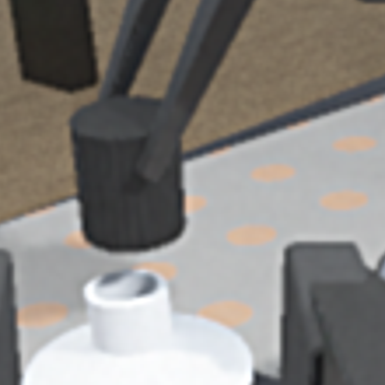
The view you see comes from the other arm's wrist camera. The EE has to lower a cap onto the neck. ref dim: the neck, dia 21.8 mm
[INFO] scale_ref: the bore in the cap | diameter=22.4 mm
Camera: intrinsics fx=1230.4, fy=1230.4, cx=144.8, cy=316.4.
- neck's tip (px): [125, 286]
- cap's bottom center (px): [133, 228]
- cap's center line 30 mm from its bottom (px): [124, 122]
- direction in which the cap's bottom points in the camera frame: [0.07, 0.85, 0.53]
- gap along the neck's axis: 14.4 mm
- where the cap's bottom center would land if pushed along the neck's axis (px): [140, 277]
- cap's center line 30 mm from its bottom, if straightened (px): [119, 119]

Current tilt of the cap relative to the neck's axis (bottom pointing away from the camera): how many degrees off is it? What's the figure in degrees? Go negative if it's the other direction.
+5

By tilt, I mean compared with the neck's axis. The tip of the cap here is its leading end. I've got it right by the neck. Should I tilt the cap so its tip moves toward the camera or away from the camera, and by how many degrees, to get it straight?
Tip toward the camera, 5°

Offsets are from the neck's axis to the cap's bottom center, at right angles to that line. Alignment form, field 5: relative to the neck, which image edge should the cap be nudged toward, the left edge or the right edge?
Left edge

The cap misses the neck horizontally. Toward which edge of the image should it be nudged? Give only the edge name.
left

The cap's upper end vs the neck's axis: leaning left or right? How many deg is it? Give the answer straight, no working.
right, 2°
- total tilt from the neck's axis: 5°
